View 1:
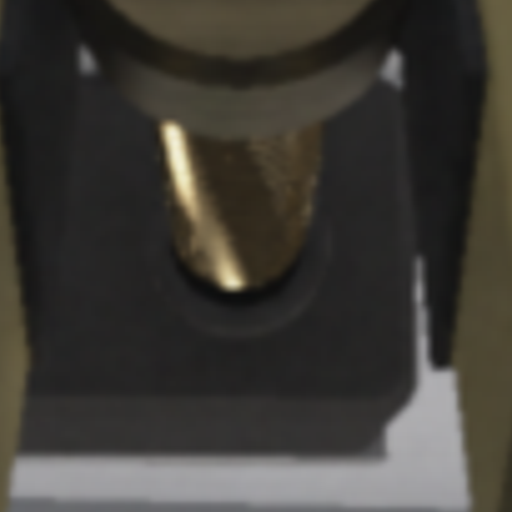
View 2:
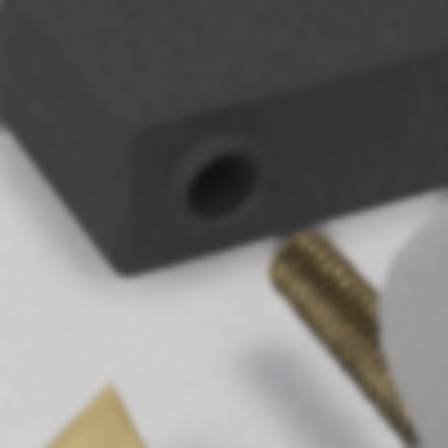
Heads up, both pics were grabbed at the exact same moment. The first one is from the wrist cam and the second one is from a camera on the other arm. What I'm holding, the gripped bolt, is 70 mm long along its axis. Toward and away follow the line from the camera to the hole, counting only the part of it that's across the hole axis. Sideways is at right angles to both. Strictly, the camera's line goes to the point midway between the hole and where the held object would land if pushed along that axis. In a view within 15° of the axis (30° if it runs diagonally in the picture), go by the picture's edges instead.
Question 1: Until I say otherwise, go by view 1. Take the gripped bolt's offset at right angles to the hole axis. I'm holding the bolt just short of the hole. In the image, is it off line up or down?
down
